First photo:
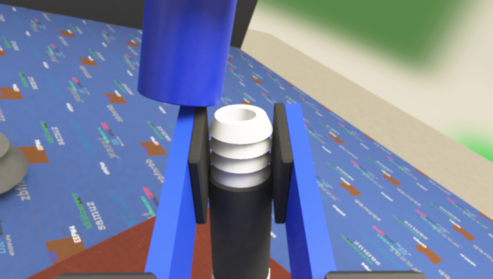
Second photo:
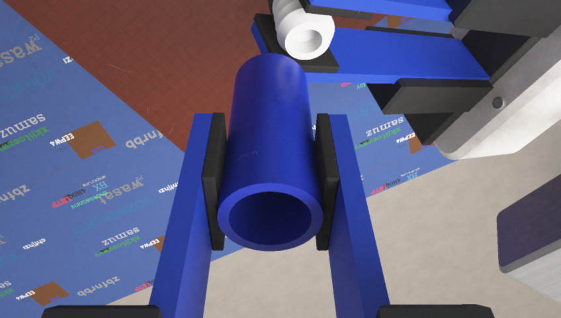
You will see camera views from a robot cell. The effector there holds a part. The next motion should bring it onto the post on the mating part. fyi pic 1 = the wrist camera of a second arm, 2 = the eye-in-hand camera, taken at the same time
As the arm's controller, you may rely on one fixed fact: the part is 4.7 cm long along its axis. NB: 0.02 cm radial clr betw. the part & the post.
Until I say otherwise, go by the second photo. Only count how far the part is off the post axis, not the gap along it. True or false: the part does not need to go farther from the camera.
True

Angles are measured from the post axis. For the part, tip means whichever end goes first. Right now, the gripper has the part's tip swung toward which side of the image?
Right

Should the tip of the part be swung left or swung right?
It should be swung left.

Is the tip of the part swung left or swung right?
It's swung right.

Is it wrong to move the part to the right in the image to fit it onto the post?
No

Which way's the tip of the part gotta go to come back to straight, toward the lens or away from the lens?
Toward
